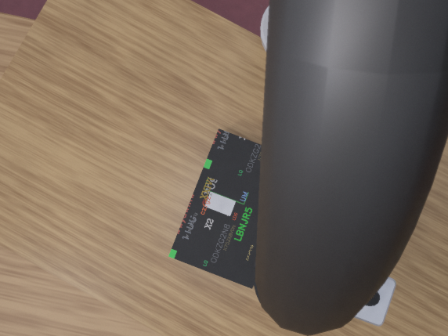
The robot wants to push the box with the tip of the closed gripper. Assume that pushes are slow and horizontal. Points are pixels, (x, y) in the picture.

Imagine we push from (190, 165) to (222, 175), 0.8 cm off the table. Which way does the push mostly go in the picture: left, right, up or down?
right

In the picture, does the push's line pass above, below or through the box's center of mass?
Above it

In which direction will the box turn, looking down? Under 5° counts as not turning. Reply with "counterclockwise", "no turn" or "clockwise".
clockwise
